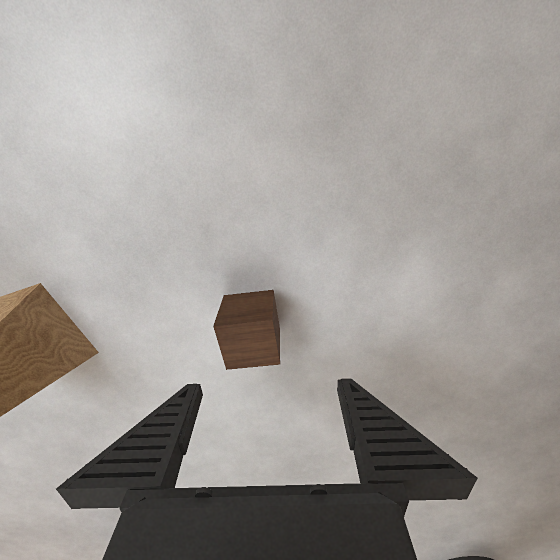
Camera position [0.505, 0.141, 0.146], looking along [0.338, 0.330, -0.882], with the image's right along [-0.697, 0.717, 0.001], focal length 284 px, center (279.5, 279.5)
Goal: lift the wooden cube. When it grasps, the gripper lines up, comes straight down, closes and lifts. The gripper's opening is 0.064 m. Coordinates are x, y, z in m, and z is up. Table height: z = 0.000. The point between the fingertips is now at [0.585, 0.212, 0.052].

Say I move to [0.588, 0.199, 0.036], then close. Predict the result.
The fingers miss it, and close on air.

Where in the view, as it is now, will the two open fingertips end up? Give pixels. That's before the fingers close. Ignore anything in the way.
[186, 353] and [311, 349]
